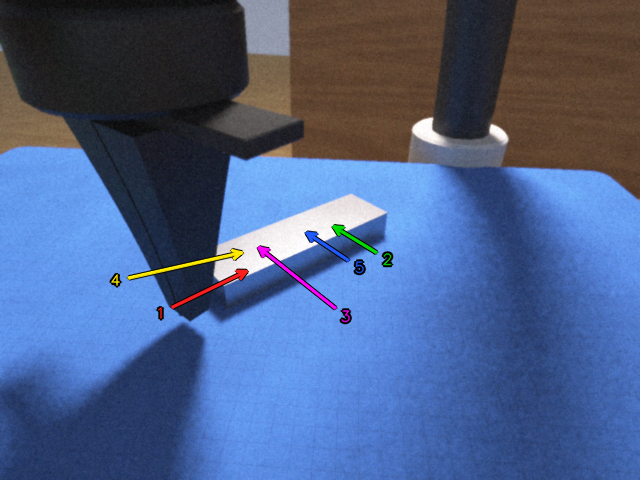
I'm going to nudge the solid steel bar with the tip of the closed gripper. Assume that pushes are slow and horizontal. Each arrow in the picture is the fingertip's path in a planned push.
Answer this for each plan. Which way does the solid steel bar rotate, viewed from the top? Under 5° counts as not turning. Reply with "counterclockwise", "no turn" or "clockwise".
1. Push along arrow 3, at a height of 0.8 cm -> clockwise
